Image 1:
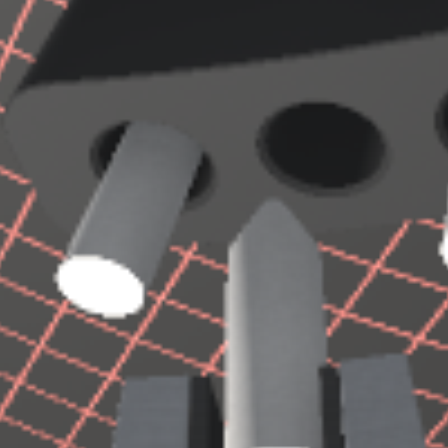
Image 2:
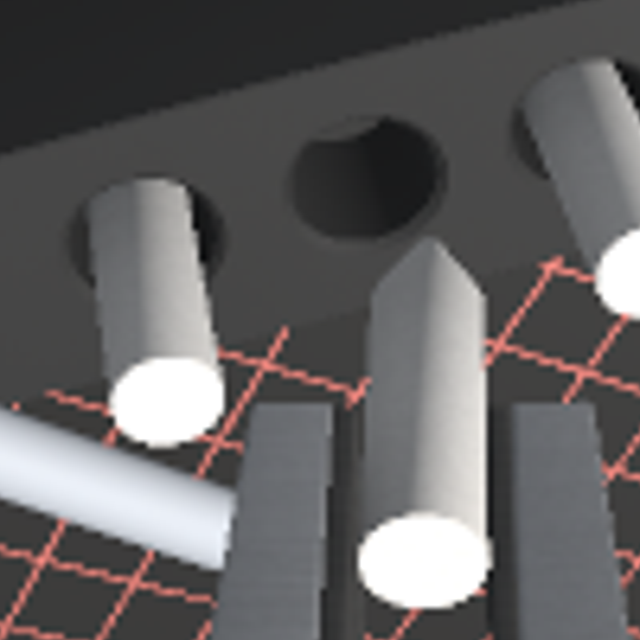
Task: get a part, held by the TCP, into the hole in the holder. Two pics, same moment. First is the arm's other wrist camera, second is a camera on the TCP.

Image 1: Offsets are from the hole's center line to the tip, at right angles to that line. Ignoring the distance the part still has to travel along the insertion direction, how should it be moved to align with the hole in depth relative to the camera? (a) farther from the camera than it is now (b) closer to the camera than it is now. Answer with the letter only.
b

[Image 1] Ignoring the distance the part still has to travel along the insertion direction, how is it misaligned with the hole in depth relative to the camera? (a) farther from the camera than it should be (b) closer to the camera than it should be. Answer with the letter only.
a

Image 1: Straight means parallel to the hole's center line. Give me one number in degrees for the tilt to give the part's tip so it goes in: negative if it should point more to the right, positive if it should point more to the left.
-12°

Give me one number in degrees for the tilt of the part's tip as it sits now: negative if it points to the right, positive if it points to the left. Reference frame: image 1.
+12°

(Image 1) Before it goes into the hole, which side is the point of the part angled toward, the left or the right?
It's angled toward the left.

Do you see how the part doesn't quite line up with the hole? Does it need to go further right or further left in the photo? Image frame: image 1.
It needs to go further right.

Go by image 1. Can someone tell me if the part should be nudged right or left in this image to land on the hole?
It should be nudged right.

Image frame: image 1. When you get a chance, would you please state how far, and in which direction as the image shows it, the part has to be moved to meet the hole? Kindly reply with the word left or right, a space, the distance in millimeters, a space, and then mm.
right 3.1 mm
